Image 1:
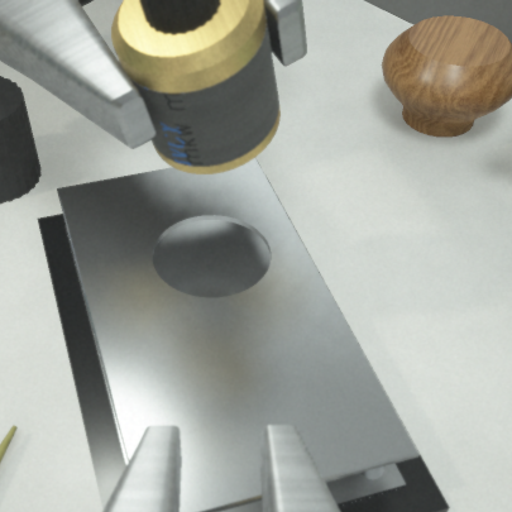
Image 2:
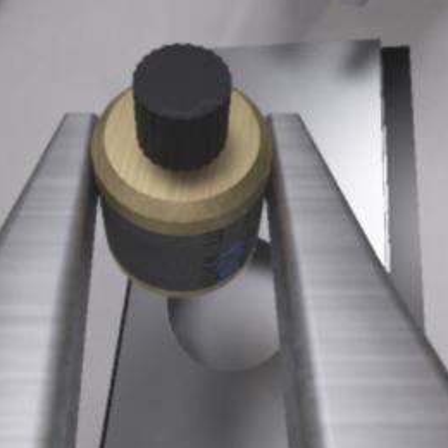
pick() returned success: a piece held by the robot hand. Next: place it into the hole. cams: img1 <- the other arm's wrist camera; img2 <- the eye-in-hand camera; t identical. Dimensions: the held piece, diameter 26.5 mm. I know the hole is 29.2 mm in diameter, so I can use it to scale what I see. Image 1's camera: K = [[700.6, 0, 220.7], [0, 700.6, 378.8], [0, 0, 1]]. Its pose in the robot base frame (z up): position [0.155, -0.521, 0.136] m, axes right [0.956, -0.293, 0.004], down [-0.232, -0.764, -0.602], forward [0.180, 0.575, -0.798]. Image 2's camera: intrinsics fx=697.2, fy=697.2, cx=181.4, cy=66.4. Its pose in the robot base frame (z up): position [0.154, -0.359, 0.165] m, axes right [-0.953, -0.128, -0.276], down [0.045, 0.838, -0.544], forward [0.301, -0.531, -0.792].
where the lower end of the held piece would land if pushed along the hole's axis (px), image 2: (227, 288)
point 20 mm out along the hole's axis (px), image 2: (207, 268)
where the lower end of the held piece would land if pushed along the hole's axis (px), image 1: (217, 258)
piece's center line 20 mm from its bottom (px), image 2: (181, 165)

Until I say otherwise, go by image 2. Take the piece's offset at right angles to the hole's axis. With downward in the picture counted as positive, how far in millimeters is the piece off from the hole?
-2.0 mm

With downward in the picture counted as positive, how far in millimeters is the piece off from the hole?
-2.0 mm

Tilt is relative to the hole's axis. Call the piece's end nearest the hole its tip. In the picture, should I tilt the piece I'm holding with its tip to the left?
No

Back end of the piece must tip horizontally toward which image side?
Left

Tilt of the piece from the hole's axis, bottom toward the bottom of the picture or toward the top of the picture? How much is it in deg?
7° down

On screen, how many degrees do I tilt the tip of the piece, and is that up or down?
7°, up
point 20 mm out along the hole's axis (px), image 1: (211, 187)
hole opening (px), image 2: (230, 297)
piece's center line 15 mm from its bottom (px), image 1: (200, 70)
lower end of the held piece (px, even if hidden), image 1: (216, 128)
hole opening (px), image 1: (211, 254)
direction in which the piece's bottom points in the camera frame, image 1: [0.19, 0.40, 0.90]
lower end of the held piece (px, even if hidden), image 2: (181, 229)
